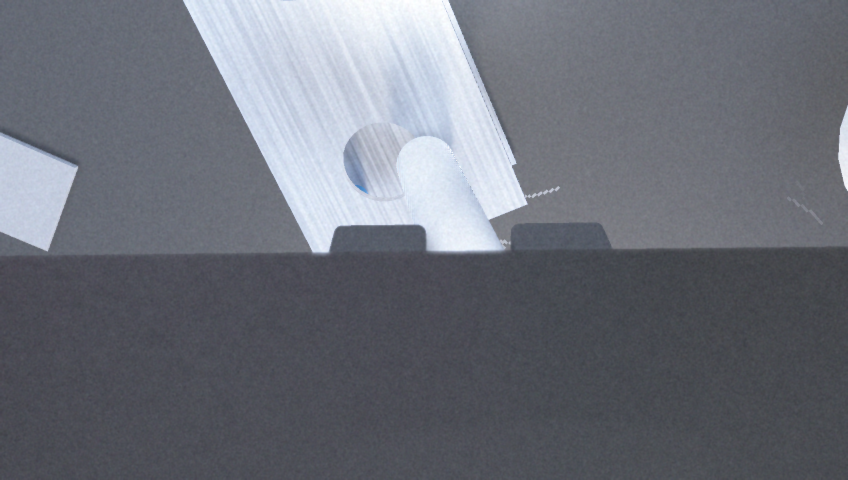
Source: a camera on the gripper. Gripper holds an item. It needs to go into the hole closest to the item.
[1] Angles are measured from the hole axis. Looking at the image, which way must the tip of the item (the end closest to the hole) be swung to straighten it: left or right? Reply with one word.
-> right

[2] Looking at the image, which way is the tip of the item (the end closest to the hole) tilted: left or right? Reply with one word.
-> left

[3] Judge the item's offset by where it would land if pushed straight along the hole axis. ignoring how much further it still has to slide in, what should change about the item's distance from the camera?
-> make it farther

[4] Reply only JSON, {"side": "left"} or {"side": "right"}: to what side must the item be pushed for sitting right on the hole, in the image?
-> {"side": "left"}
